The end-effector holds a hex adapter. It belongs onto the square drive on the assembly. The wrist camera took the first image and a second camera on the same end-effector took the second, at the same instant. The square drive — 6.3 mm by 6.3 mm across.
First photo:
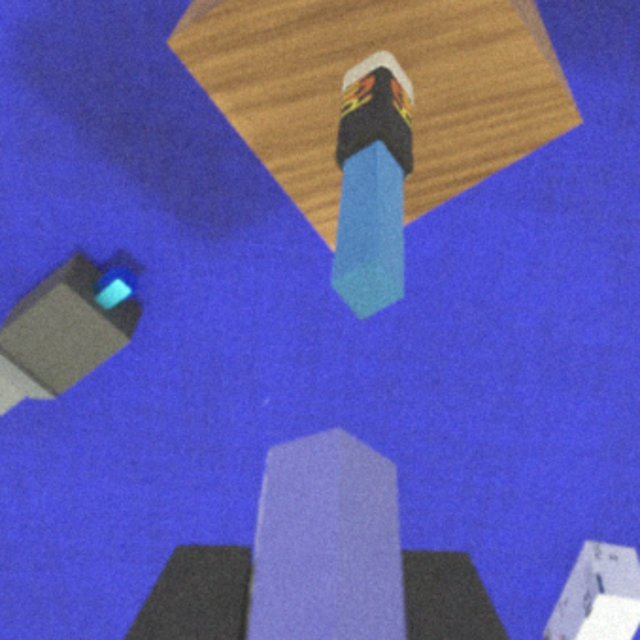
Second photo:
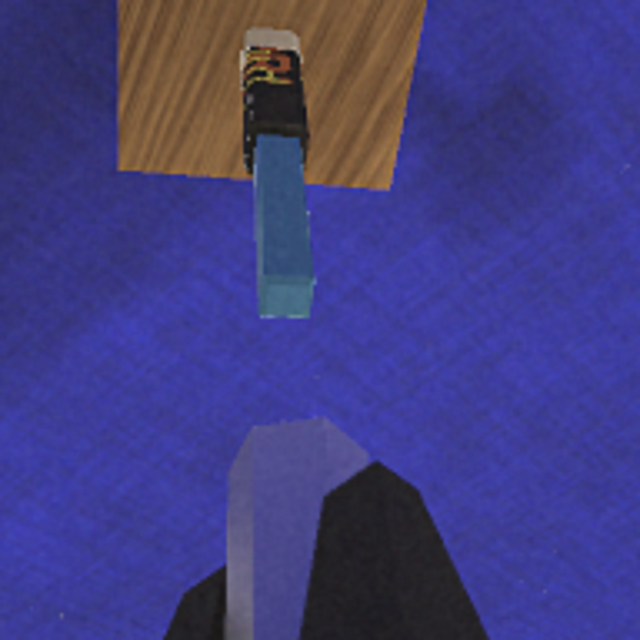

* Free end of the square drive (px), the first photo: (367, 293)
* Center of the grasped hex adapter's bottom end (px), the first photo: (327, 481)
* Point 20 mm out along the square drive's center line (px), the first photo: (361, 399)
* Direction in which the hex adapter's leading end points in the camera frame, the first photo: [-0.02, -0.51, 0.86]
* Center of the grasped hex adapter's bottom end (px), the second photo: (297, 459)
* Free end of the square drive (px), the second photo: (286, 301)
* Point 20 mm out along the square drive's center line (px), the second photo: (294, 421)
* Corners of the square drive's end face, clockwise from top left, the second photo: (266, 282), (310, 285), (305, 319), (262, 316)
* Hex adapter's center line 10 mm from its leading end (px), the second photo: (302, 550)
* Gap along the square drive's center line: 28.9 mm
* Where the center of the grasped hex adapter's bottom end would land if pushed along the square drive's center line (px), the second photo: (285, 274)
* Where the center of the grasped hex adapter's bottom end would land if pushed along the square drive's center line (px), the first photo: (342, 311)
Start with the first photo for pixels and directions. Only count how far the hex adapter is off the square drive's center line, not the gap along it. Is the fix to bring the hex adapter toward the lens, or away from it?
Toward the lens, 2.9 mm.
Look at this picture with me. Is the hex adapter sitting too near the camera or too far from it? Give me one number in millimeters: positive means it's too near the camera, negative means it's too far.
-2.9 mm
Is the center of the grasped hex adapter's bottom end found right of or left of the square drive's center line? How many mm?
Left, 2.7 mm
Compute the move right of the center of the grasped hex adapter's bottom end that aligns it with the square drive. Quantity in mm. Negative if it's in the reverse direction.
2.7
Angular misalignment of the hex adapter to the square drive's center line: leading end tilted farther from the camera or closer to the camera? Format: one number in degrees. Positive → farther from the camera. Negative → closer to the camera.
1
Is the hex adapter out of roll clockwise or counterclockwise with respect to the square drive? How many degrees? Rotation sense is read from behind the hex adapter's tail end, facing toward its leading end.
Clockwise, 15 degrees
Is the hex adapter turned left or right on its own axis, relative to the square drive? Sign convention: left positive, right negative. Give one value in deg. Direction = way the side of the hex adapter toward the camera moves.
-15
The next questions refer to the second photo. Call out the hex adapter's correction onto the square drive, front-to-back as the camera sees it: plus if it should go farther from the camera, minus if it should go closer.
+4.0 mm
